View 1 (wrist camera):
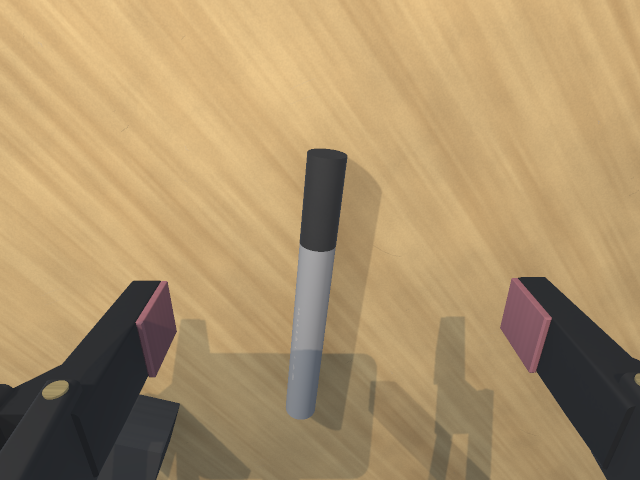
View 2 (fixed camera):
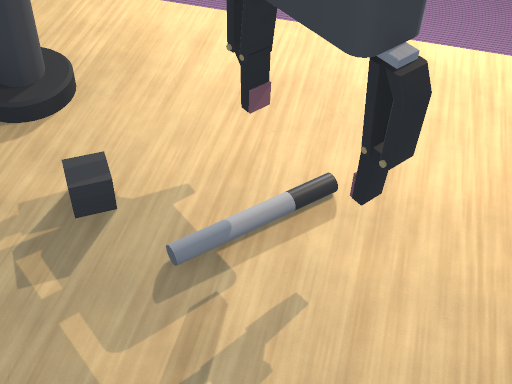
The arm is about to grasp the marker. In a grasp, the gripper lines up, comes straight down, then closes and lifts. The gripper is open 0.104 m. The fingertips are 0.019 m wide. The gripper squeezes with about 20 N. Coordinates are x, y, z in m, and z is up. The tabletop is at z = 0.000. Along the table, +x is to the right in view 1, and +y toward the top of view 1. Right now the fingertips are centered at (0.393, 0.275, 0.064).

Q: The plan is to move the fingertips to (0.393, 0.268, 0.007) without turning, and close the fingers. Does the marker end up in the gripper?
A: Yes

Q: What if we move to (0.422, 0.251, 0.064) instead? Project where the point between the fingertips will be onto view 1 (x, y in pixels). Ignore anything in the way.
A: (424, 361)

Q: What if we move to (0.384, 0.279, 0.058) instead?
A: (312, 282)
